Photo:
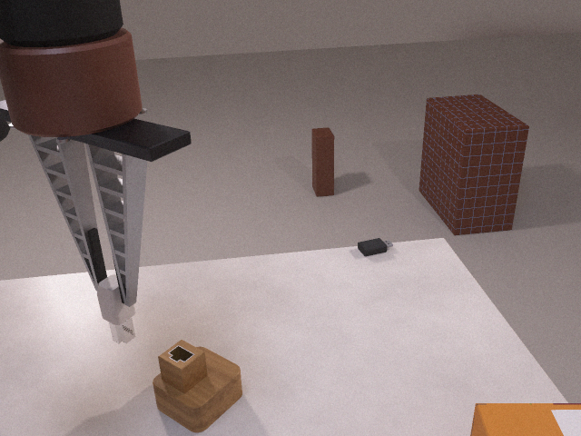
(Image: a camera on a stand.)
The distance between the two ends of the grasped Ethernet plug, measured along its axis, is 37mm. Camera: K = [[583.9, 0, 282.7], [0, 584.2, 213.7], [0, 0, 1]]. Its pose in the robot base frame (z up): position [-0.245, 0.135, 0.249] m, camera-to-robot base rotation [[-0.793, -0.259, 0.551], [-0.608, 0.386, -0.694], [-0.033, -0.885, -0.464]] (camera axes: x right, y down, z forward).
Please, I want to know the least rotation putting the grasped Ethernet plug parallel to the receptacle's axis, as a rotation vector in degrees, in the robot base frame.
[2, 2, 0]
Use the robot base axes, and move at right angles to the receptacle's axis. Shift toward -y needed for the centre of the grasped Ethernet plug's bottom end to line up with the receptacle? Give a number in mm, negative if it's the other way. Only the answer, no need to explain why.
14.4
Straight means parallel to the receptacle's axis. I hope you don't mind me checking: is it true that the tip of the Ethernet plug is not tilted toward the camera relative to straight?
Yes
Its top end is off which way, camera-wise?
Toward the camera.
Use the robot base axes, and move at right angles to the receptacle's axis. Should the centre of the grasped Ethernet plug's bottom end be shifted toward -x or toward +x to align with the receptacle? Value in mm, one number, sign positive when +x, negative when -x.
-28.7
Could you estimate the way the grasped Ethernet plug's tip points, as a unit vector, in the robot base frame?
[0.04, -0.03, -1.00]
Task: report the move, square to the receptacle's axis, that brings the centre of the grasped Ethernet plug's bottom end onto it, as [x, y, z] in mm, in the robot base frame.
[-28.7, -14.4, 0.0]
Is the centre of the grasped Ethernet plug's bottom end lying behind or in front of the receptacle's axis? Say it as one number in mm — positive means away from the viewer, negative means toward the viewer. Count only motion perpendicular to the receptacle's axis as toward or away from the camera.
15.2
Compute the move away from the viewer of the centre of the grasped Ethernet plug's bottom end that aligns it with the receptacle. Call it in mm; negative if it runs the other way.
-15.2
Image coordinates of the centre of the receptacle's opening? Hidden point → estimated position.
(181, 353)
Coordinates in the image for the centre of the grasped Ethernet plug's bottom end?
(123, 336)
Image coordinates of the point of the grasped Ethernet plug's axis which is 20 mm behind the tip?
(117, 307)
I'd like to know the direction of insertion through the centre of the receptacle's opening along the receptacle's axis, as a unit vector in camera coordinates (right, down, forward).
[0.03, 0.89, 0.46]
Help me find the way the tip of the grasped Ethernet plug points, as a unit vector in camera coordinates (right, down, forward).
[0.02, 0.86, 0.51]
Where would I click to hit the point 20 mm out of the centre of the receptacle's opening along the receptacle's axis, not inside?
(176, 324)
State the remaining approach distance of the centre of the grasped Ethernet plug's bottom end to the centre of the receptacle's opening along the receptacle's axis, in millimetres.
7.9 mm
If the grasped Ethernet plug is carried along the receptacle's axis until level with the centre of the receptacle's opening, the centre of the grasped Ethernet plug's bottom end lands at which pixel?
(126, 347)
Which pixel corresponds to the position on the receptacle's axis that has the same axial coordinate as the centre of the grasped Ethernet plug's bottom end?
(179, 342)
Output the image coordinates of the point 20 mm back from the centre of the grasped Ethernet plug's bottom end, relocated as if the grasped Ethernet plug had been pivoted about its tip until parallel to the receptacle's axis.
(117, 306)
